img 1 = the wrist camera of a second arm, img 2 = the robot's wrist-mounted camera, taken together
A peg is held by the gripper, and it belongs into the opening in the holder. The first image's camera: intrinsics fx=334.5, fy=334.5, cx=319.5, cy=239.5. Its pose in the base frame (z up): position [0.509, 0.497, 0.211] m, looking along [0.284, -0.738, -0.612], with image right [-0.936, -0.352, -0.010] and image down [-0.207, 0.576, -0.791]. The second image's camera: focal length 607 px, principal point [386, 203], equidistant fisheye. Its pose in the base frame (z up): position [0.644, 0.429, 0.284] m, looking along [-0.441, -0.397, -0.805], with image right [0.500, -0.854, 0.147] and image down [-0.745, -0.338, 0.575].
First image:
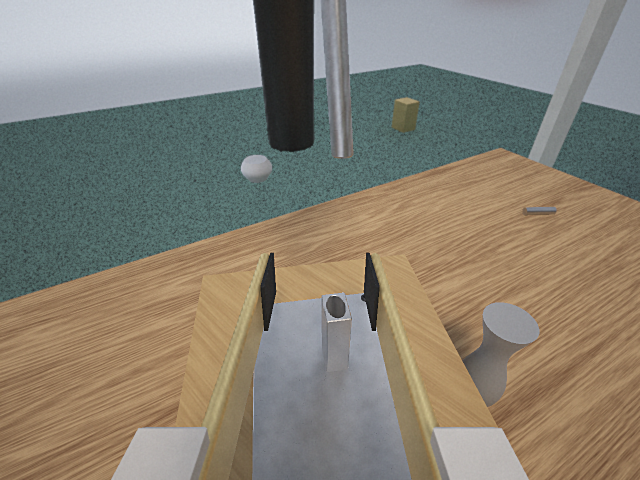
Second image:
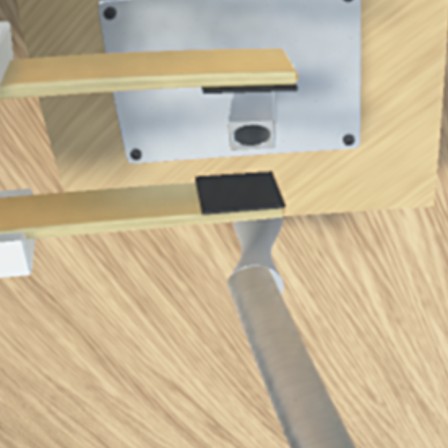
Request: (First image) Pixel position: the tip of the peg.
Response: [342, 156]
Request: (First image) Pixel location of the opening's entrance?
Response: [336, 306]
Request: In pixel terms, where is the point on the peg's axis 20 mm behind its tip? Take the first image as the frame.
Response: [338, 93]
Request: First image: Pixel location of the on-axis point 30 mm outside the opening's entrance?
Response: [337, 259]
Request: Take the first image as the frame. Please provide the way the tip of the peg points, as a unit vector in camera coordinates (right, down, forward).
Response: [0.09, 0.92, 0.38]
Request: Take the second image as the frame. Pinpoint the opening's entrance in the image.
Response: [251, 135]
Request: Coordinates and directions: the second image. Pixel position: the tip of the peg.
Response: [248, 276]
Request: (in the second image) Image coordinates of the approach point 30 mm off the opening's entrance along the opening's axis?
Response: [248, 179]
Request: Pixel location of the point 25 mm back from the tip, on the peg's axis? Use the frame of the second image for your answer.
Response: [274, 339]
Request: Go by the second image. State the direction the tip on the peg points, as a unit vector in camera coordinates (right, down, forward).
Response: [-0.41, -0.50, 0.76]
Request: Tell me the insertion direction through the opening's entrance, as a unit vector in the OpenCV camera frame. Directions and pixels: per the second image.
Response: [-0.15, -0.57, 0.81]
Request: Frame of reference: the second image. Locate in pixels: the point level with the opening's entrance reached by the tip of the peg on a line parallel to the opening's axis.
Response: [256, 137]
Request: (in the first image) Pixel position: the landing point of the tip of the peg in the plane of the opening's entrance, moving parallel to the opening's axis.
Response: [337, 303]
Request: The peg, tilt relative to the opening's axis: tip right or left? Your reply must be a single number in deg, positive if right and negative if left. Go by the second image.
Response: -15
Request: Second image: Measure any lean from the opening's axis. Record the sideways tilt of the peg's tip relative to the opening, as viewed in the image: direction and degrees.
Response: Left, 15°
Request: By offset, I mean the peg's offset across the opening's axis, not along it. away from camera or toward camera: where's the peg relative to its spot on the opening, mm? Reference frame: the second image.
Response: away from camera, 0.8 mm
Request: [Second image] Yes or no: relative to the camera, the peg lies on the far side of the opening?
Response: Yes
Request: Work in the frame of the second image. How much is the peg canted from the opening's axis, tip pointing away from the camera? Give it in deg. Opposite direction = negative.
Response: 5
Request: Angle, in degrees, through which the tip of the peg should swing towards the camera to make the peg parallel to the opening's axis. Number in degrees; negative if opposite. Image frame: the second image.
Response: 5
